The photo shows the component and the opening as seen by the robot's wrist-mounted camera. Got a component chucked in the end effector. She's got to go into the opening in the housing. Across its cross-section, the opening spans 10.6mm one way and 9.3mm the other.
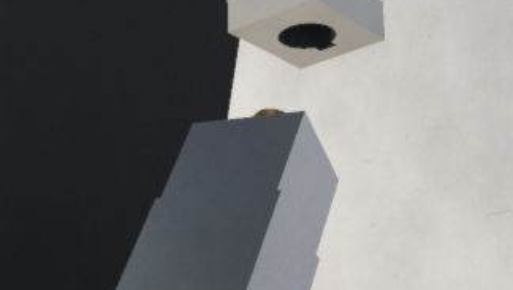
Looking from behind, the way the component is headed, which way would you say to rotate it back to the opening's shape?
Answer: Counterclockwise.
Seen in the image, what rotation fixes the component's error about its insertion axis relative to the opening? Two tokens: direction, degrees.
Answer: anticlockwise 12
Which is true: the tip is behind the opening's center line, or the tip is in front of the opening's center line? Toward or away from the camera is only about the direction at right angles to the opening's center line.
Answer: behind
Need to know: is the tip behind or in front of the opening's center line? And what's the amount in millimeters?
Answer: behind, 5.0 mm
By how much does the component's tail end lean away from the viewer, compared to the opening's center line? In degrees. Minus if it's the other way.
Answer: -23
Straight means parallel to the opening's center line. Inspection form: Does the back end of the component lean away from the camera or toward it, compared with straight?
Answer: The back end leans 23° toward the camera.
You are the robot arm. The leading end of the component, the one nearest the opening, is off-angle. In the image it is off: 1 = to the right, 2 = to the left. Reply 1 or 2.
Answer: 1
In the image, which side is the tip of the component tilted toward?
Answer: Right
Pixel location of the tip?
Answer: [275, 125]
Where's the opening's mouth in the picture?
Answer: [307, 36]
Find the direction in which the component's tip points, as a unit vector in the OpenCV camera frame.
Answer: [0.31, -0.77, 0.56]
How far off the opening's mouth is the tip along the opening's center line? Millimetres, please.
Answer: 13.1 mm
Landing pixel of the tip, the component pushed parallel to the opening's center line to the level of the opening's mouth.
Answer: [273, 51]
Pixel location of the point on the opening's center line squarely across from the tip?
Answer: [309, 112]
